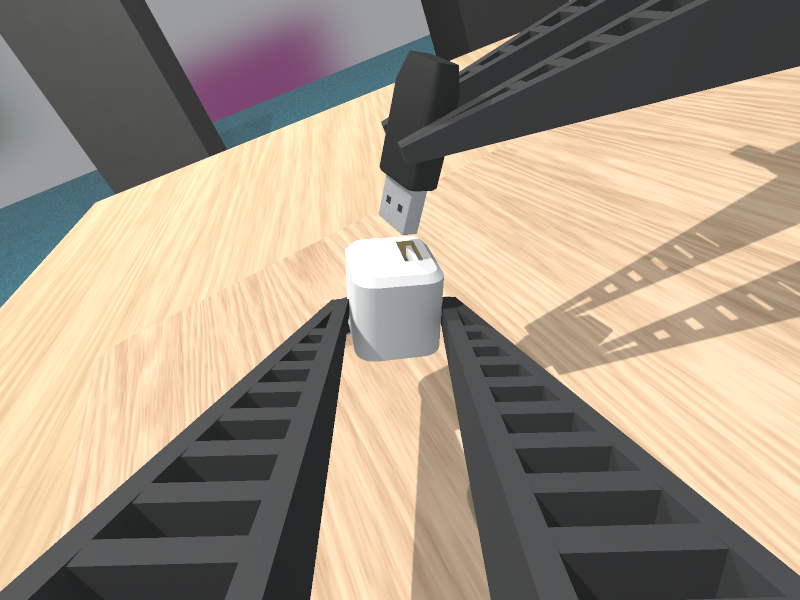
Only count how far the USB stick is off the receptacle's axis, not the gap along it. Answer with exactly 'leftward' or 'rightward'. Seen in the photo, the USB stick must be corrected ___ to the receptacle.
rightward

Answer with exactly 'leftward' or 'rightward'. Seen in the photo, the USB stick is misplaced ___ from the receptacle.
leftward

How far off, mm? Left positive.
3.2 mm

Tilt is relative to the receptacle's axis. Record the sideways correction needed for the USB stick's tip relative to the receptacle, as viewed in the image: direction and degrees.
Right, 11°

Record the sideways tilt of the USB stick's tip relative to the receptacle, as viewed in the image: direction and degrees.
Left, 11°

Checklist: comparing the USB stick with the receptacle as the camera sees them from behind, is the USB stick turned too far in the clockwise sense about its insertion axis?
No

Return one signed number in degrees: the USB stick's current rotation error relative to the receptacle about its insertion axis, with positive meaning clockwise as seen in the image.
-21

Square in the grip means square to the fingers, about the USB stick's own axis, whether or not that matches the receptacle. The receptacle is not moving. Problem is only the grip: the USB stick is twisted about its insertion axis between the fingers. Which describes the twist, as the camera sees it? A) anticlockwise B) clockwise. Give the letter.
A
